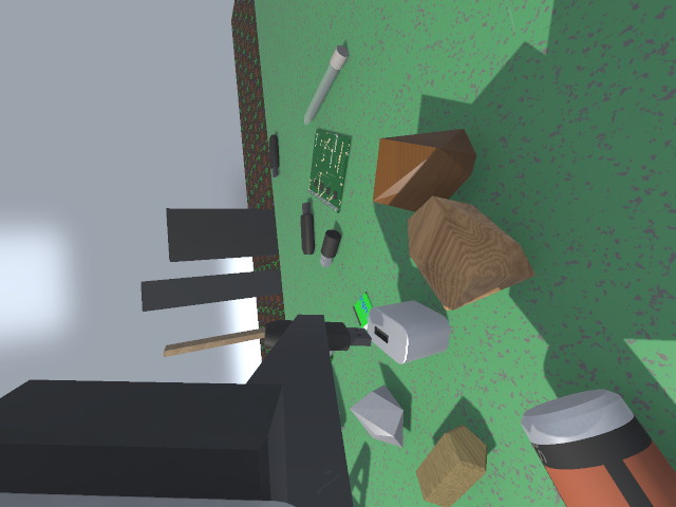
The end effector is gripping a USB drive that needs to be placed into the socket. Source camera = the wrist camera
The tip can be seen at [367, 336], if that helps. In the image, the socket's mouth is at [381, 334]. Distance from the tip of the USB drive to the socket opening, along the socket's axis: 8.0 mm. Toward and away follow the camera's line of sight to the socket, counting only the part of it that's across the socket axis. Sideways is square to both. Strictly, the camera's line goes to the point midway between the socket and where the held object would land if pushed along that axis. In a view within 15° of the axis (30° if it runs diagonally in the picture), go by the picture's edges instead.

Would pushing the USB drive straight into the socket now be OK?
No. Tilt the USB drive's rear end 13.1 deg down in the image and 9.5 deg towards the camera, pivoting on its tip. Move the USB drive 0.8 mm towards the camera. Then push it straight in.

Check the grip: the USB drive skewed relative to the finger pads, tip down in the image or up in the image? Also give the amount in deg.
down, 8.2 deg
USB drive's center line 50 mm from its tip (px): [269, 333]
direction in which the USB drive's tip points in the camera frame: [0.97, 0.10, 0.24]
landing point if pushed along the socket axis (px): [380, 333]
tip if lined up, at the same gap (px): [368, 337]
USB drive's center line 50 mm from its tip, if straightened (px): [273, 358]
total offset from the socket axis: 0.9 mm
